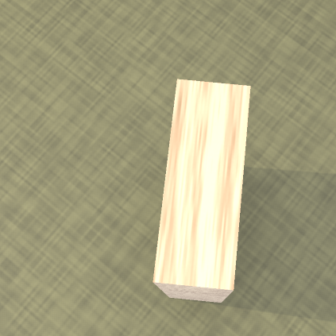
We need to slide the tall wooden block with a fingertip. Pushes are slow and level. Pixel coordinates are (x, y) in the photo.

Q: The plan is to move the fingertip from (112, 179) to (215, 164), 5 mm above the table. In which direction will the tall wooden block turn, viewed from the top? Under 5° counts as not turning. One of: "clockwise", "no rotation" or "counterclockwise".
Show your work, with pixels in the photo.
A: In the photo, it goes mostly right.
The center of mass is at (203, 210). Projected to the push's height, it's at (202, 228).
The push's line passes above the center of mass.
Pushing right, above the center of mass, turns it clockwise.
Answer: clockwise
